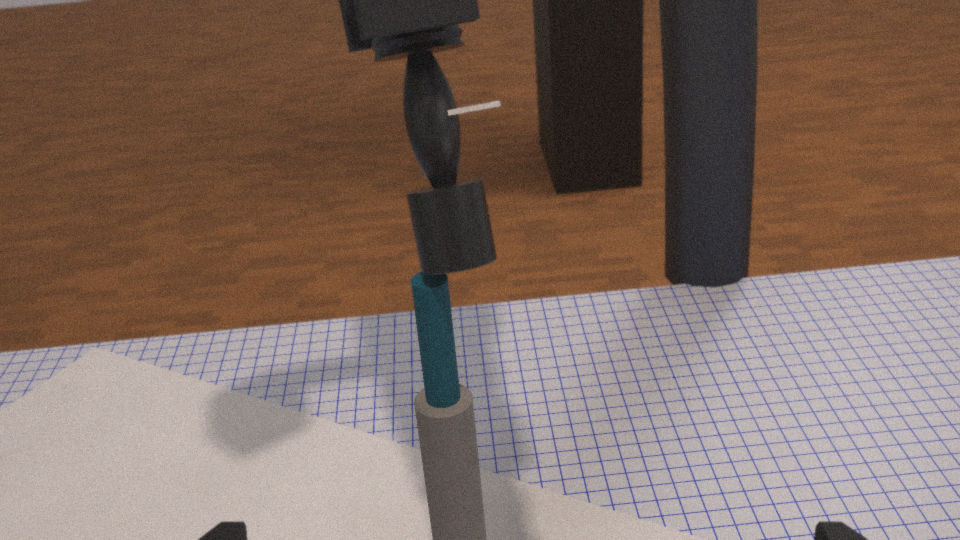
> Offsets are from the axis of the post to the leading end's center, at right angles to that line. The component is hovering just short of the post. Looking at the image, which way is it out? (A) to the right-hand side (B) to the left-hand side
A
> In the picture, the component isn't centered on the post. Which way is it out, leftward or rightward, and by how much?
Rightward, 6.7 mm
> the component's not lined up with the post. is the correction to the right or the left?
to the left
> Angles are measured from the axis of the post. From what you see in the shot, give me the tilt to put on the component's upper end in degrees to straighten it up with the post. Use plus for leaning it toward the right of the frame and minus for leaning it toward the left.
5°
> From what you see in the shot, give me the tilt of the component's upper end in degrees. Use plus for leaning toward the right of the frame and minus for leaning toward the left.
-5°
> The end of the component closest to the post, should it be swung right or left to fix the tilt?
It should be swung left.
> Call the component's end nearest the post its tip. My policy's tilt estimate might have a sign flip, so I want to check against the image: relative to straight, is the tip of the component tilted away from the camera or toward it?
The tip is tilted toward the camera.
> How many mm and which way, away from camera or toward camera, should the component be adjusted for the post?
0.8 mm away from the camera.
